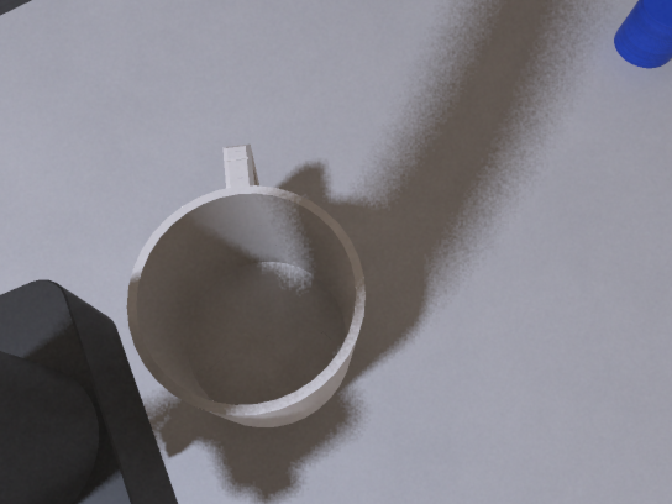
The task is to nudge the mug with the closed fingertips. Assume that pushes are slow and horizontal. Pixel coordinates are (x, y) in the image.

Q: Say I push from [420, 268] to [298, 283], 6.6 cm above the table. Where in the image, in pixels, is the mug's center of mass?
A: [259, 310]

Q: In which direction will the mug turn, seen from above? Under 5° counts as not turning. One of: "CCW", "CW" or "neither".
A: neither
